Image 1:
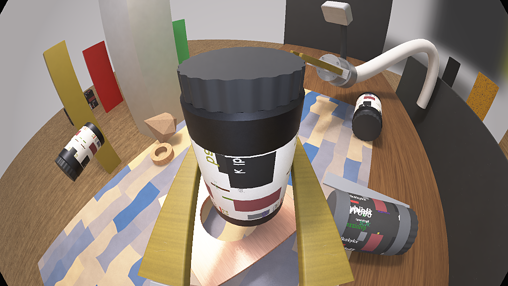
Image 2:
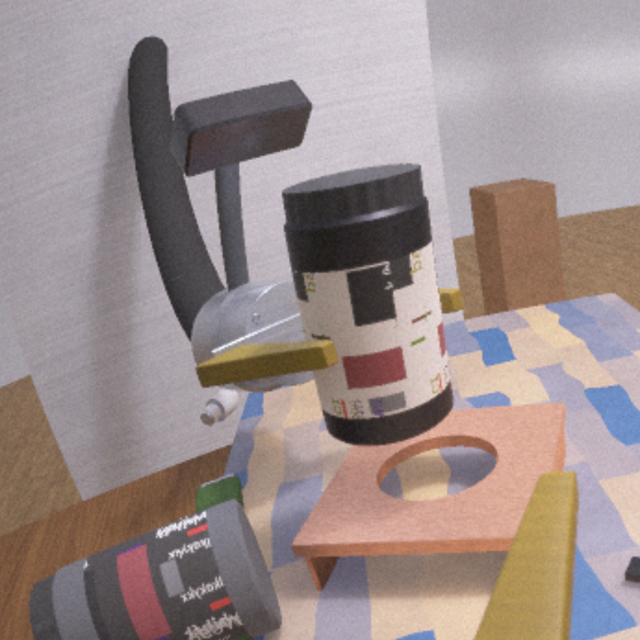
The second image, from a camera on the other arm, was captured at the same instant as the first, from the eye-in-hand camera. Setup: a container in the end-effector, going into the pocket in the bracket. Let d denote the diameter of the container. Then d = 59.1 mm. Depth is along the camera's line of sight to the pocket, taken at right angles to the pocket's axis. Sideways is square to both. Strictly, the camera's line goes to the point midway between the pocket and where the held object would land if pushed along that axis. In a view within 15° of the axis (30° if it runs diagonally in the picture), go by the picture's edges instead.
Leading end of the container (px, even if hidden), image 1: [247, 194]
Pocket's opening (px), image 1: [229, 212]
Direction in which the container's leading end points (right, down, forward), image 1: [0.01, 0.75, 0.66]
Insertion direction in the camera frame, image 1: [0.00, 0.72, 0.69]
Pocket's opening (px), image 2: [436, 465]
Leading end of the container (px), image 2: [390, 415]
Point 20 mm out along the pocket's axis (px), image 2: [428, 429]
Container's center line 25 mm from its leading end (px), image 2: [380, 364]
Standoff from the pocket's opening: 36.6 mm
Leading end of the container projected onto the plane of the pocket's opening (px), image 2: [407, 484]
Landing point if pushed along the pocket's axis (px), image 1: [248, 212]
